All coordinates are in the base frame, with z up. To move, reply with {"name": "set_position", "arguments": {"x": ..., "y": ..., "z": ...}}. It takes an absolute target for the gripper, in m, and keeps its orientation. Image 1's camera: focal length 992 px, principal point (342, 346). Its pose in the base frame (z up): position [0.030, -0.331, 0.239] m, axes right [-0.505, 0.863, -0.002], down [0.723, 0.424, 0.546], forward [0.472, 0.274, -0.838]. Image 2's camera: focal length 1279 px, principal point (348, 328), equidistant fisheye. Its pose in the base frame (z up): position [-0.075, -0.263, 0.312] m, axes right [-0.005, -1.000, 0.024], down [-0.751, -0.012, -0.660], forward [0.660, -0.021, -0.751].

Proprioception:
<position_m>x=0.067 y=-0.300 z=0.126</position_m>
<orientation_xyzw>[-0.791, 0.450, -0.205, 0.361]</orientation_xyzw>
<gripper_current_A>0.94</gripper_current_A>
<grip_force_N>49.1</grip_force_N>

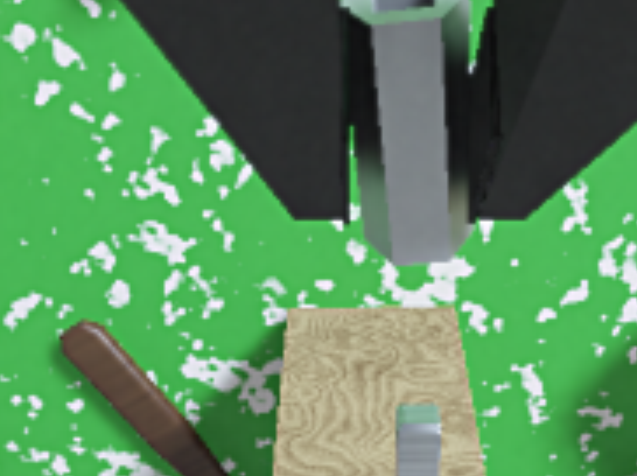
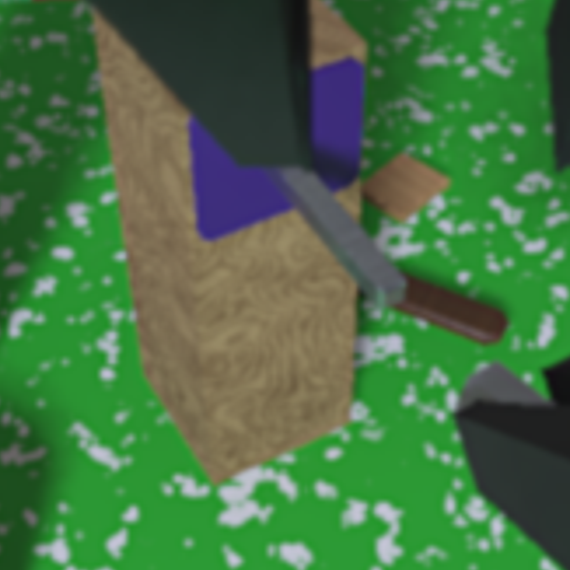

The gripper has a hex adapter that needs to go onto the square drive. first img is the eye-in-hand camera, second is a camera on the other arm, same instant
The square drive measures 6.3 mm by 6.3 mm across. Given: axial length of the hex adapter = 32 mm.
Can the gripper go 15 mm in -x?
{"name": "set_position", "arguments": {"x": 0.052, "y": -0.300, "z": 0.126}}
